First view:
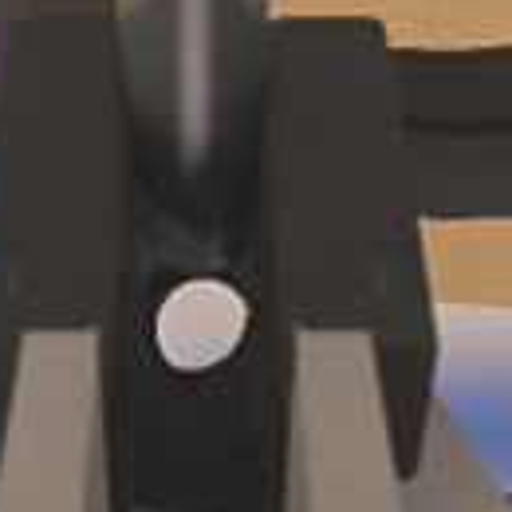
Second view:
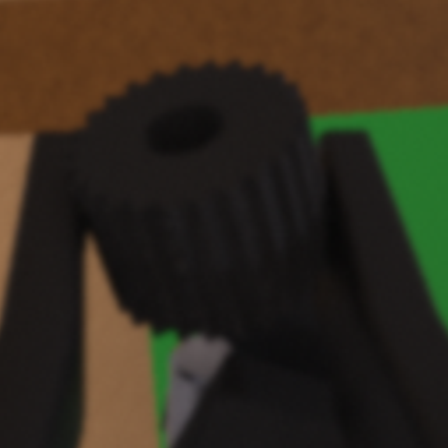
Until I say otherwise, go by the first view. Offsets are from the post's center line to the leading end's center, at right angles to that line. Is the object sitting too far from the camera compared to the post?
No

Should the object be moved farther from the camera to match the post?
Yes

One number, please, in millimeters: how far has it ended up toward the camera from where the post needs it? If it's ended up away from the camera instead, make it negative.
+1.1 mm

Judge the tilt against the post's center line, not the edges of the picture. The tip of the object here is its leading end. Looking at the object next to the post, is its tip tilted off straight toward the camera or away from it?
Its tip is tilted off toward the camera.

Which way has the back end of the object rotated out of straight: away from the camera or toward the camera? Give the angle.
Away from the camera, 15.8°

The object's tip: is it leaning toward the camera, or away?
toward

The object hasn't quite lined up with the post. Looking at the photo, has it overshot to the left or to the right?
It has overshot to the left.

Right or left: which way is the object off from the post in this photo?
It's off to the left.

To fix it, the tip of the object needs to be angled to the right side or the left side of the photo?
It needs to be angled to the right side.

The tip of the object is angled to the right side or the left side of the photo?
It is angled to the left side.

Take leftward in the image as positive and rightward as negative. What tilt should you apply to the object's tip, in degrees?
-3.5°
